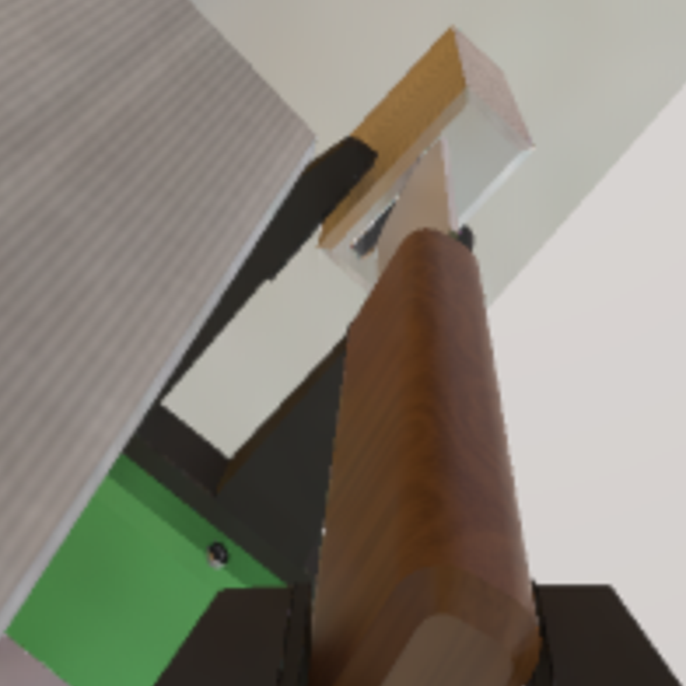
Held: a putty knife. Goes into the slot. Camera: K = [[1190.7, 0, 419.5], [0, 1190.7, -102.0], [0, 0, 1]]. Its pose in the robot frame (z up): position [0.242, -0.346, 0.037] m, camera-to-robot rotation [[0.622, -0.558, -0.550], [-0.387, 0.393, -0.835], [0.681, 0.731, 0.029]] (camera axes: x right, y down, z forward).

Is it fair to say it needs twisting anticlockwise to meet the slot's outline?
No
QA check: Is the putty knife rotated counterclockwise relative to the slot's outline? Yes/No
Yes
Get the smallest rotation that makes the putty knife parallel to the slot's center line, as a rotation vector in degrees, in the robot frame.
[0, 0, 0]
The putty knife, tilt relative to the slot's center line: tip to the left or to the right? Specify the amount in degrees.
0 deg
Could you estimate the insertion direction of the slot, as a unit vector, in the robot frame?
[-0.53, -0.85, -0.01]
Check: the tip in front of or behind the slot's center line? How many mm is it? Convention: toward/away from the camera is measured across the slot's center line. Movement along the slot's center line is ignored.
in front, 6.0 mm
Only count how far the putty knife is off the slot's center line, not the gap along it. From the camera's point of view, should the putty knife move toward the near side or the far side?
Toward the far side.
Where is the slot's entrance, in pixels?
(398, 208)
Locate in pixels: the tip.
(413, 175)
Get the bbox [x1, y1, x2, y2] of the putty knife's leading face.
[397, 151, 429, 200]
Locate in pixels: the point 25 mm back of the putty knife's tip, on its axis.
(413, 220)
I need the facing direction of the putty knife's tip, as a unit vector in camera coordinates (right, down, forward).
[-0.01, -0.04, 1.00]
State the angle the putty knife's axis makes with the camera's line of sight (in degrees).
15 deg
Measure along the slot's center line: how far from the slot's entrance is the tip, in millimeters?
0.6 mm
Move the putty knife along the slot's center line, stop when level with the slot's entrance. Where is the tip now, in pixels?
(413, 175)
